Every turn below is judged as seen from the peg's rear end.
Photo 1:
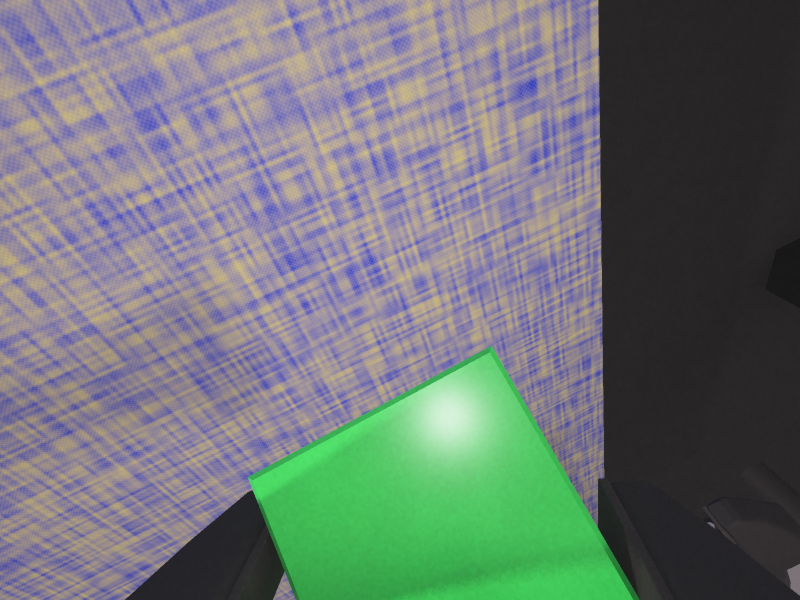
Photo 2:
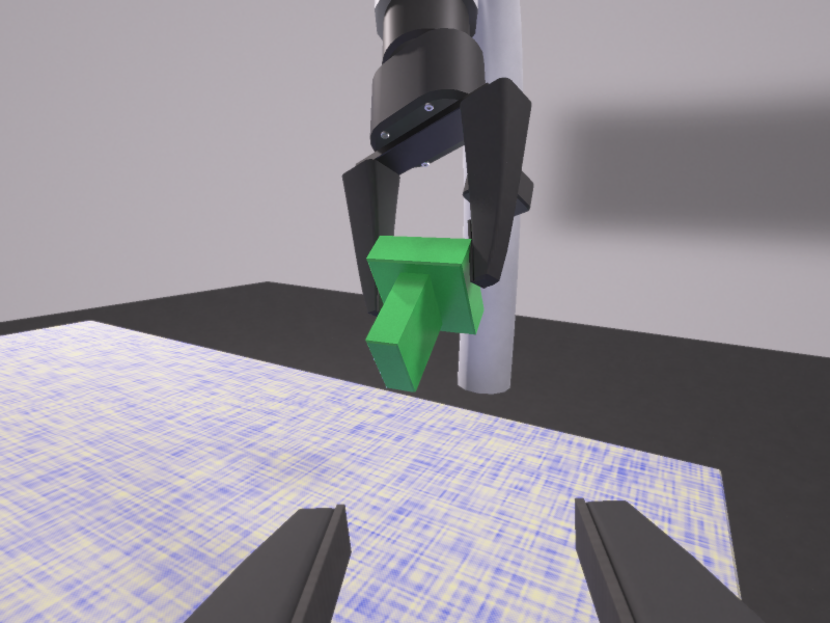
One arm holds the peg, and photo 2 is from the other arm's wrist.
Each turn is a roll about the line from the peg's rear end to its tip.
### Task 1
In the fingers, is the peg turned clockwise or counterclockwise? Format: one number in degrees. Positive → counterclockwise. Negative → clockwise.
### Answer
25.3
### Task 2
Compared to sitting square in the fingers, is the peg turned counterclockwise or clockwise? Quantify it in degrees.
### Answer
25.3 degrees counterclockwise
